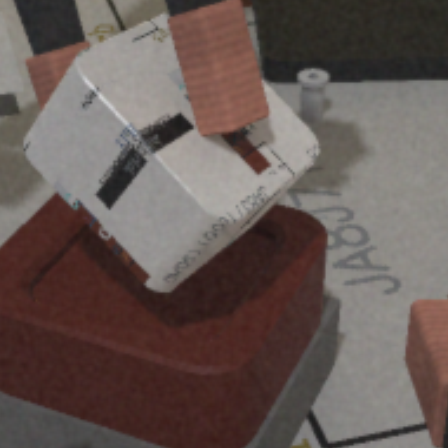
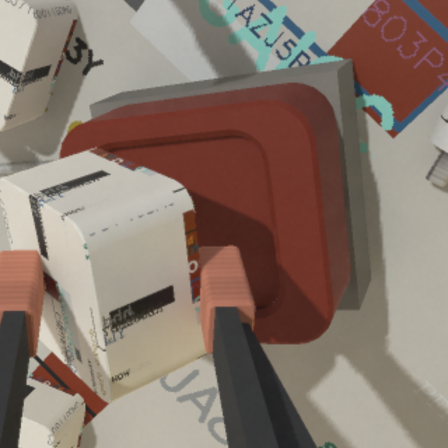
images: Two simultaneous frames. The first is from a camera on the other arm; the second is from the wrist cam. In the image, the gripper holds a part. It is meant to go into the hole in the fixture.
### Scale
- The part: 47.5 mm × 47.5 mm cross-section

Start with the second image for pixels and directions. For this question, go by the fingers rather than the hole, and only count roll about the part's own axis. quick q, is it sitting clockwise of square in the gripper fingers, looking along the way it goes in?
no
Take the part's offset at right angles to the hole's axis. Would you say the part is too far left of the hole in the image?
Yes
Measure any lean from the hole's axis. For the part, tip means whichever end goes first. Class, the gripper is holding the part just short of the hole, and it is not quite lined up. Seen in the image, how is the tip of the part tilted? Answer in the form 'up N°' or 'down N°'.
up 8°
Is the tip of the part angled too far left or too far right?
Too far right
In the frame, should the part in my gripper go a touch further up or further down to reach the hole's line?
down
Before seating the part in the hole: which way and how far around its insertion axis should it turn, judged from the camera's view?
counterclockwise 9°
